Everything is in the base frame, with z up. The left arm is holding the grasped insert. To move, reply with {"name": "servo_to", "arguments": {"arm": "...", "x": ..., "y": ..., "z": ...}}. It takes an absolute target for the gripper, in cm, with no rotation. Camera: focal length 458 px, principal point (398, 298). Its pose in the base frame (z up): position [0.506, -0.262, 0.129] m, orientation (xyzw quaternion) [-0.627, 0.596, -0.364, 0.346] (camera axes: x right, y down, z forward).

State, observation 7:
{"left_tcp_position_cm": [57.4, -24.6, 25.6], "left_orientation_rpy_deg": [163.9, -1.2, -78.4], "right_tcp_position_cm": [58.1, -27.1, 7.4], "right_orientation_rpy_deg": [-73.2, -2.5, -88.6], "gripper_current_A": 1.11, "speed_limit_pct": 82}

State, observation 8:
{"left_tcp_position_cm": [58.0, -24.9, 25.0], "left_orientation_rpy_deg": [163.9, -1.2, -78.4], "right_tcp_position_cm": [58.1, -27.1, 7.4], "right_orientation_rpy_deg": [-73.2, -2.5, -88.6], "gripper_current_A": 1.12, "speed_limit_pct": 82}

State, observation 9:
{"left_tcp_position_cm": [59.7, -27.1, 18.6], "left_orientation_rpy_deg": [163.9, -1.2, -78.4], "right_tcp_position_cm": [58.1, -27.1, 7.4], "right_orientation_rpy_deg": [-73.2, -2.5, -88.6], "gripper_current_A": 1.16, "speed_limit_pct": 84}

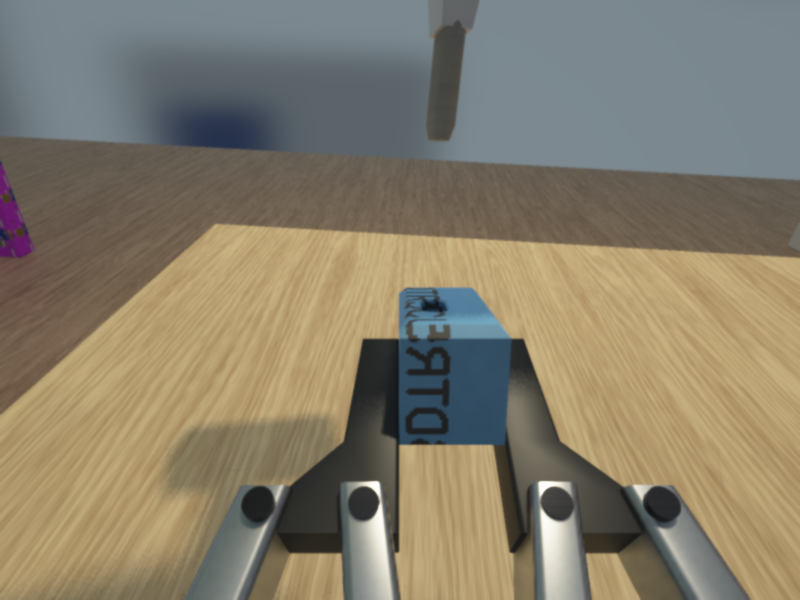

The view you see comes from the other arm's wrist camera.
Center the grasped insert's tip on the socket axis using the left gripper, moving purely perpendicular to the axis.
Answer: {"name": "servo_to", "arguments": {"arm": "left", "x": 60.0, "y": -27.1, "z": 18.5}}

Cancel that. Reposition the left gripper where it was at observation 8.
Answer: {"name": "servo_to", "arguments": {"arm": "left", "x": 58.0, "y": -24.9, "z": 25.0}}

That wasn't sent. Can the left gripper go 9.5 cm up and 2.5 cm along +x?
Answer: {"name": "servo_to", "arguments": {"arm": "left", "x": 62.2, "y": -27.1, "z": 28.1}}
